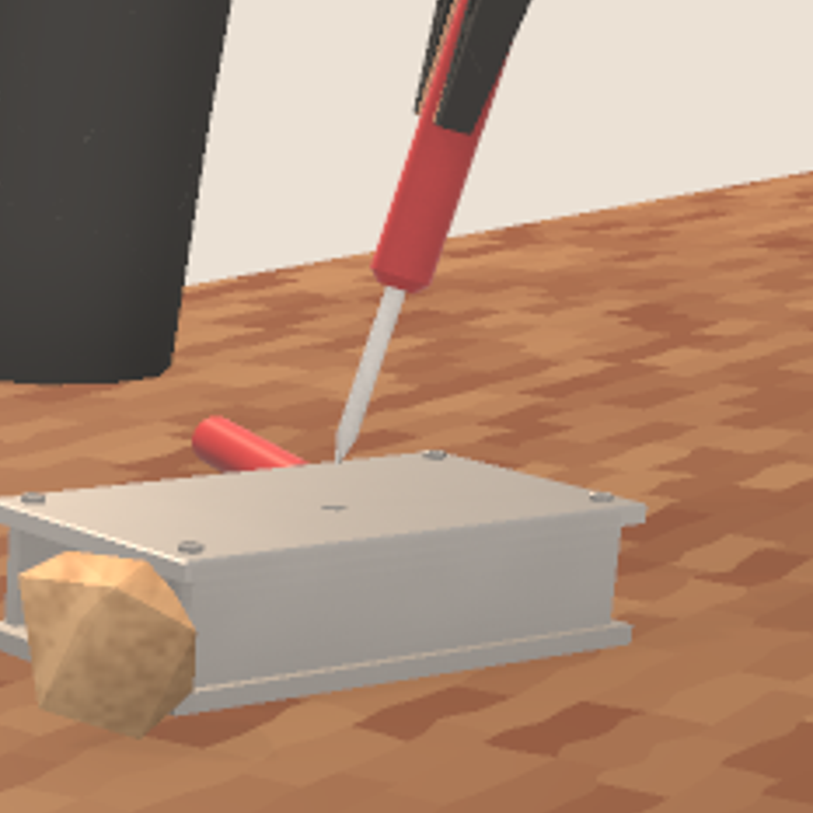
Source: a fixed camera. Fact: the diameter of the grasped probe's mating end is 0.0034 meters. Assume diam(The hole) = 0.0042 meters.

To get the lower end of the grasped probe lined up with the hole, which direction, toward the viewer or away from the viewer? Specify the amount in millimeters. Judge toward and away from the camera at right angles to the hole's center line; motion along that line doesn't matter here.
Can't tell exactly from this view: probably between 4.0 mm toward and 8.0 mm away. A closer look or another angle would help.
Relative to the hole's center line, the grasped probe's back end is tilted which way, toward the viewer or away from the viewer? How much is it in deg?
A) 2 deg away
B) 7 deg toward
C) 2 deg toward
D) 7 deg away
D
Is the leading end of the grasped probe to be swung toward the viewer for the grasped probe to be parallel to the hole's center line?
no
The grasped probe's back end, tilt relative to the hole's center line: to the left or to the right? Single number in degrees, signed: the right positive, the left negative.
14
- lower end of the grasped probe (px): (336, 465)
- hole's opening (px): (333, 507)
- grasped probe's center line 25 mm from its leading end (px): (384, 321)
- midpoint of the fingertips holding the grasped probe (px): (441, 124)
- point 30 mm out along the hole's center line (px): (349, 329)
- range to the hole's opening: 55.0 cm
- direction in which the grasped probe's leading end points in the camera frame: [-0.28, 0.93, 0.24]
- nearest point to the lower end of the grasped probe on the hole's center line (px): (337, 468)
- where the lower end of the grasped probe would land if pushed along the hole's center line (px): (333, 505)
